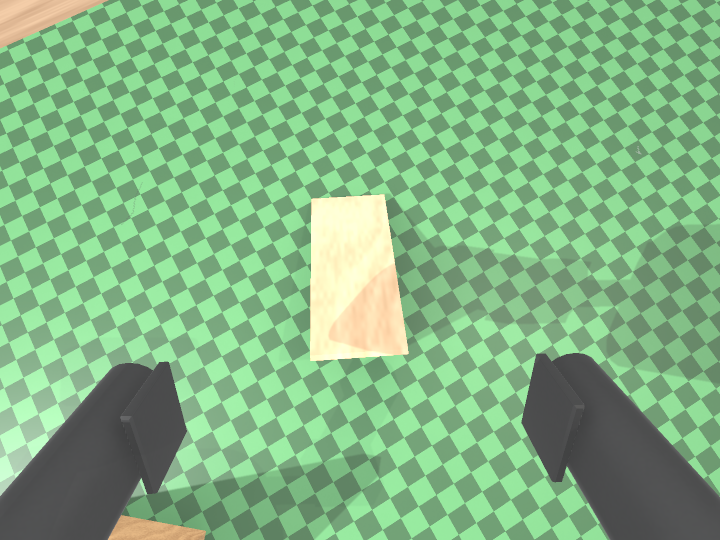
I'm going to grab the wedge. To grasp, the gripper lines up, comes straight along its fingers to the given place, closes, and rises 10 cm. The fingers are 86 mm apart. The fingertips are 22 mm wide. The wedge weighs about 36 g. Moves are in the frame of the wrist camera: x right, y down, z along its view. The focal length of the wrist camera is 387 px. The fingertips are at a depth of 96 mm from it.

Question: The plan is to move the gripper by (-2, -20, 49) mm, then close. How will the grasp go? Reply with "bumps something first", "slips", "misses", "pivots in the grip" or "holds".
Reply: misses

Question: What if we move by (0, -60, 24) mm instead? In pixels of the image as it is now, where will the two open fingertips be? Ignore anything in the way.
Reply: (215, 176) and (494, 172)

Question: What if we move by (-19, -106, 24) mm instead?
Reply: (153, 26) and (431, 24)

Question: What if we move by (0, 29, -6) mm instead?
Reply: (167, 530) and (538, 519)
